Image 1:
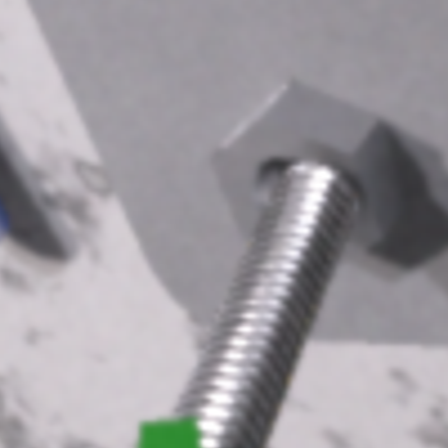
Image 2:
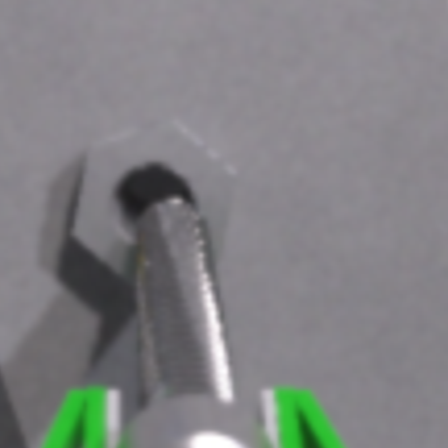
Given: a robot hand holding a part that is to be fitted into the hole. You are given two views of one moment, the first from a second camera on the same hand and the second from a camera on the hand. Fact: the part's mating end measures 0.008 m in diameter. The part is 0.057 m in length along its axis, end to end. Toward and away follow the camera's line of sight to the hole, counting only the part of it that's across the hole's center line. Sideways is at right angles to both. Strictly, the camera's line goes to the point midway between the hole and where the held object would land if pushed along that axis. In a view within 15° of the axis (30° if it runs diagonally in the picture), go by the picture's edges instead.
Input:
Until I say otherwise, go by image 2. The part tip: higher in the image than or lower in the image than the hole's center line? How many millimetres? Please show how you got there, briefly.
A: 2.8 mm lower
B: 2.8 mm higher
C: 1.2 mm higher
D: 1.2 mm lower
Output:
Leading end at (171, 235), hole at (154, 206)
Gap along the axis ≈ 0.9 mm
Pushed straight in, it lands at (171, 233)
Its miss has a component of 27.1 px down in the image
Scale that way ≈ 9.66 px/mm
Offset = 27.1 / 9.66 = 2.8 mm
Answer: A

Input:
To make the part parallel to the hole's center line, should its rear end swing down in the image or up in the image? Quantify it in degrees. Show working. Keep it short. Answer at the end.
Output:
Leading end at (171, 235)
30 mm back along its center line: (184, 360)
If it were straight, that would be at (170, 286)
The difference has a component of 75.7 px down in the image
At about 11.52 px/mm, that's 75.7 / 11.52 = 6.6 mm
Its rear end leans asin(6.6 / 30) = 13° that way, so its leading end points up in the image
Answer: Up, 13 degrees
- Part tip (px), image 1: (316, 197)
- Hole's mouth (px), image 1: (294, 198)
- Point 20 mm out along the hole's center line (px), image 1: (185, 334)
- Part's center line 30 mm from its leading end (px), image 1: (222, 422)
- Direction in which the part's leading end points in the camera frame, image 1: [0.33, -0.61, 0.72]
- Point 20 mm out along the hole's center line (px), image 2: (151, 234)
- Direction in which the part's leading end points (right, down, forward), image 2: [0.00, -0.33, 0.94]
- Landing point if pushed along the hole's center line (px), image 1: (321, 191)

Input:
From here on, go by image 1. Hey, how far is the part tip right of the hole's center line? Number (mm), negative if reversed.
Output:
1.5

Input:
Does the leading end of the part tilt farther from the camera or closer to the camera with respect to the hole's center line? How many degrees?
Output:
Farther, 8 degrees

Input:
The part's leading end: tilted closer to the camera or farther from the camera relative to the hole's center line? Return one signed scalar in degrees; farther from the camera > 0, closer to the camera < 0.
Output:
8
